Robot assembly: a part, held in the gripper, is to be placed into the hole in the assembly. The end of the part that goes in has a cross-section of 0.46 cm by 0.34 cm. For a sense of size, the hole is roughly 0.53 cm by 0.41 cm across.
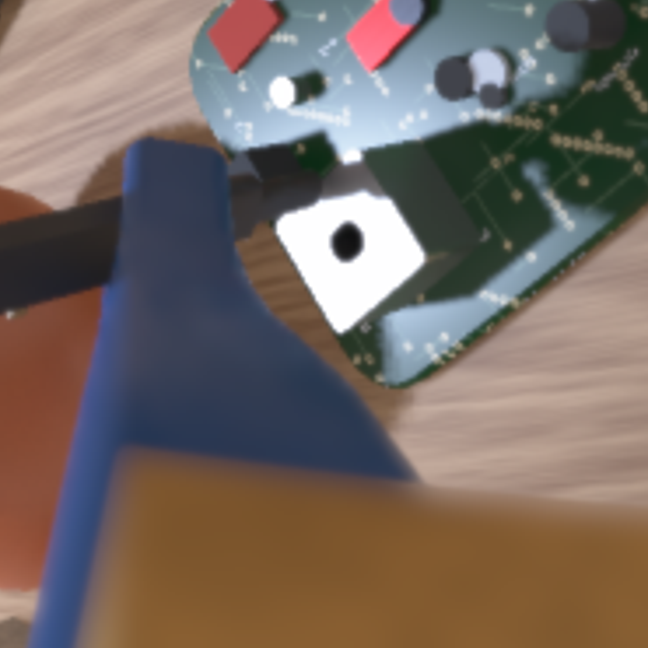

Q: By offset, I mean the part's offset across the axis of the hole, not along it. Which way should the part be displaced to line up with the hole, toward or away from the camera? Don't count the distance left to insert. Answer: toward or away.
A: toward

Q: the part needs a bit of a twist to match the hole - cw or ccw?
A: cw

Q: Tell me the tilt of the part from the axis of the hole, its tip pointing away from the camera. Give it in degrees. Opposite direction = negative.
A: -2.0

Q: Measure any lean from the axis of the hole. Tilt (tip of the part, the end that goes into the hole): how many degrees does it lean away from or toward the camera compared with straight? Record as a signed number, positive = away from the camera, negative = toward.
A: -2.0°

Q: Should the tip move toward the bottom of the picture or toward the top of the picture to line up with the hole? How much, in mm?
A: down, 6.8 mm

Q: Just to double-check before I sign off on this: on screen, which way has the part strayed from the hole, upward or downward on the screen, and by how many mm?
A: Upward, 6.8 mm

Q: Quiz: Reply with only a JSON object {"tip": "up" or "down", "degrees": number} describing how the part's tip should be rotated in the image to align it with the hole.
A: {"tip": "down", "degrees": 1.6}

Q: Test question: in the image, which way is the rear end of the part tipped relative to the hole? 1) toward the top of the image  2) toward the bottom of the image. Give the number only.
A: 2

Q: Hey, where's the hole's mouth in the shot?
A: (347, 242)

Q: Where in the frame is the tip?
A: (311, 188)

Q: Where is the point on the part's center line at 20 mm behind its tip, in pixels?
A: (178, 223)

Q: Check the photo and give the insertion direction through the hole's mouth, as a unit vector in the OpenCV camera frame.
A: [0.73, -0.12, 0.67]

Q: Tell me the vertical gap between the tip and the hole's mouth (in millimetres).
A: 1.0 mm

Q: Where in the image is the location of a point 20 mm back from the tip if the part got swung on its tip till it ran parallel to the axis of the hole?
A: (181, 217)

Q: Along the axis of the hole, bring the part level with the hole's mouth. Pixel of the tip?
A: (316, 187)
